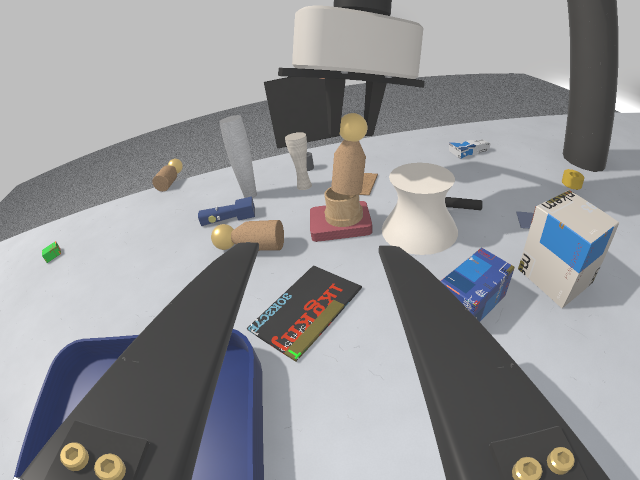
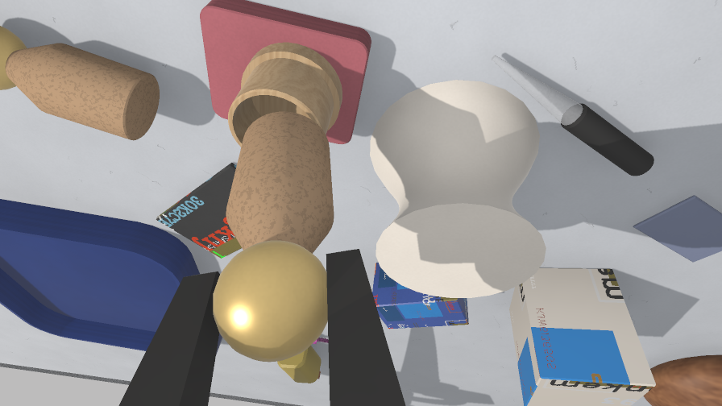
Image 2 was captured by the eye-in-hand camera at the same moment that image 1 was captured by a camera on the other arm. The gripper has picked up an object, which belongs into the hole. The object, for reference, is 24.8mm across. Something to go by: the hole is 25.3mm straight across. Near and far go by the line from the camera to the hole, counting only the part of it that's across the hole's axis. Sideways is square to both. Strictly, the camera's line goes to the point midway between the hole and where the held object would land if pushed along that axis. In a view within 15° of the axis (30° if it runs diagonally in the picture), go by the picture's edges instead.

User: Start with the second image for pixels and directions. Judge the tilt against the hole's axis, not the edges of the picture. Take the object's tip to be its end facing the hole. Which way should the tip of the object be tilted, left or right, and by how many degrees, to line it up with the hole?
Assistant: Right, 9 degrees
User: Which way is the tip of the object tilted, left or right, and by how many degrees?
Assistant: Left, 9 degrees
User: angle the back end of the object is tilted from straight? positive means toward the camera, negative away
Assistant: +11°
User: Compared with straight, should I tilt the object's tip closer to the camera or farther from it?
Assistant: Closer to the camera.
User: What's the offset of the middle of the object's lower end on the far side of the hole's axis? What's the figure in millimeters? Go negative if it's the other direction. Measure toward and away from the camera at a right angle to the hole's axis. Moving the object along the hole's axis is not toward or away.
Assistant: +1.2
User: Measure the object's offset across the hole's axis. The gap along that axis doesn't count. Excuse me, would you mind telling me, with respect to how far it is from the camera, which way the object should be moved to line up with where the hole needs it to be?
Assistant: Nearer the camera
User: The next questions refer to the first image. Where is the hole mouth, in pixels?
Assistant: (341, 192)
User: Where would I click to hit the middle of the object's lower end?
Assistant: (346, 189)
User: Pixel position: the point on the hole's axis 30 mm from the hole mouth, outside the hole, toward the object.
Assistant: (337, 158)
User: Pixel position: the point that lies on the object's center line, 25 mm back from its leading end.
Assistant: (349, 160)
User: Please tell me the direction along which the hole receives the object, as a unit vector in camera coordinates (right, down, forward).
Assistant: [0.13, 0.78, 0.61]
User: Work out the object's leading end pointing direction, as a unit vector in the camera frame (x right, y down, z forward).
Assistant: [-0.06, 0.87, 0.49]
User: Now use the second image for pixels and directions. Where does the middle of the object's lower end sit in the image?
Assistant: (286, 148)
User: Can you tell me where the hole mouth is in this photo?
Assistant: (275, 133)
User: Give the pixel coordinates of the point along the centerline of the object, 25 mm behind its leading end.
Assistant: (282, 206)
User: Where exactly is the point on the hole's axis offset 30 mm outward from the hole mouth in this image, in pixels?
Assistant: (241, 210)
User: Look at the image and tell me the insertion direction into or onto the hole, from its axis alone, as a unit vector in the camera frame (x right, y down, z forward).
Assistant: [0.12, -0.73, 0.67]
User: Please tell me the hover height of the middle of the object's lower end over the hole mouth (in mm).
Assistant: 3.0
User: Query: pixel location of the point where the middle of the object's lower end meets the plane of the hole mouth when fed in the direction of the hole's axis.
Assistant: (289, 142)
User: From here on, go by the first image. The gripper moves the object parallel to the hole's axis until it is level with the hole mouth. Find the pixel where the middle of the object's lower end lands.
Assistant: (346, 192)
